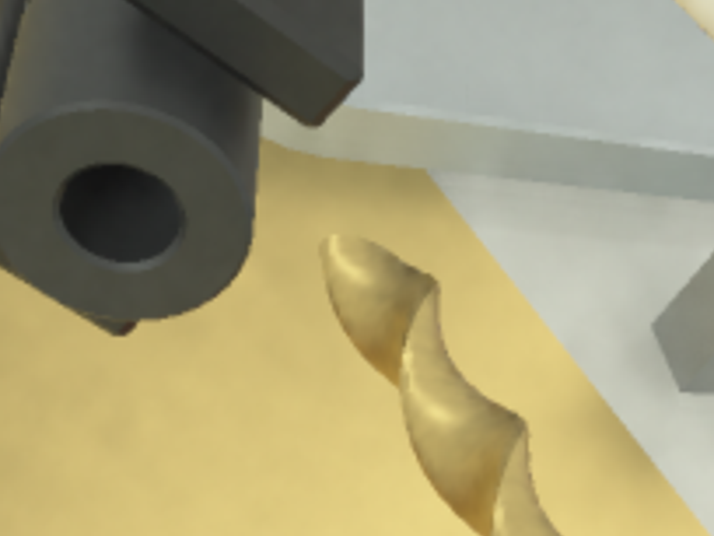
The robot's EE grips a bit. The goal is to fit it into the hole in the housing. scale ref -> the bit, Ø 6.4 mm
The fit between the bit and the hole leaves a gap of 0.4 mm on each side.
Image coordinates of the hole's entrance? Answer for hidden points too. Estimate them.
(119, 217)
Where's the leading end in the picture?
(365, 262)
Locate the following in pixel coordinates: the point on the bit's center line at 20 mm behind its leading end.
(467, 434)
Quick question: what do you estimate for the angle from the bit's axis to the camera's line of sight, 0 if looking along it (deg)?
33
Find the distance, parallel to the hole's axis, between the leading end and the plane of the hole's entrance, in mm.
10.8 mm
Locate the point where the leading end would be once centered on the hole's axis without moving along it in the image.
(106, 308)
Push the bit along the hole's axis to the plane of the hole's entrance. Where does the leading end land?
(366, 174)
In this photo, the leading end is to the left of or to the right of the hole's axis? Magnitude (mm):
14.8 mm right
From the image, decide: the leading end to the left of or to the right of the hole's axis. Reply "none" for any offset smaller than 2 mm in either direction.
Right
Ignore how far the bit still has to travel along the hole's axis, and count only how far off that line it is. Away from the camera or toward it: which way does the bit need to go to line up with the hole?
away
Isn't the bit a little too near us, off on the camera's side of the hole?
Yes
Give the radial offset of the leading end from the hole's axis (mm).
15.9
